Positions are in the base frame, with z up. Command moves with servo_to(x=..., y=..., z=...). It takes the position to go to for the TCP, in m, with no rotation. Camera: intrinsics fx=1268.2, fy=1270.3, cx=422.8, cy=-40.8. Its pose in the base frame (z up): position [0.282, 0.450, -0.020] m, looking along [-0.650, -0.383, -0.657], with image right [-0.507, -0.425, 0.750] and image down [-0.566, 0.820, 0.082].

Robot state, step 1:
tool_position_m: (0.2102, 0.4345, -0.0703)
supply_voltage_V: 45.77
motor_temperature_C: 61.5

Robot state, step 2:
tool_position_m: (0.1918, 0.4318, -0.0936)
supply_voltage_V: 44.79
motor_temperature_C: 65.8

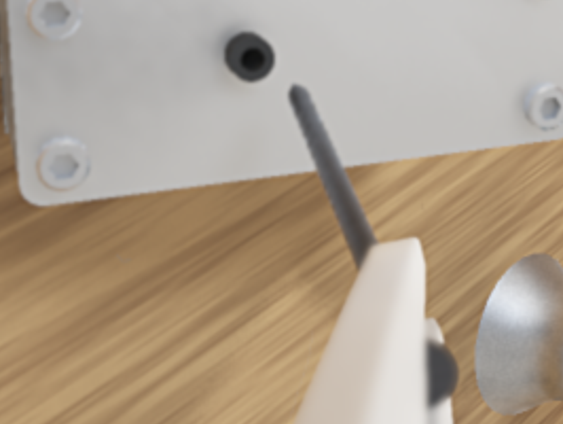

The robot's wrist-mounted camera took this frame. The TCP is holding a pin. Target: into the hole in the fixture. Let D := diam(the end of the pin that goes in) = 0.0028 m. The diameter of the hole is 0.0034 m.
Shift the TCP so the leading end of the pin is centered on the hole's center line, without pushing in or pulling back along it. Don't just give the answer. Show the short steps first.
Now at (0.1918, 0.4318, -0.0936)
Move by (0.0038, 0.0005, -0.0017)
x: 0.1918 + 0.0038 = 0.1956
y: 0.4318 + 0.0005 = 0.4323
z: -0.0936 - 0.0017 = -0.0953
=> servo_to(x=0.1956, y=0.4323, z=-0.0953)
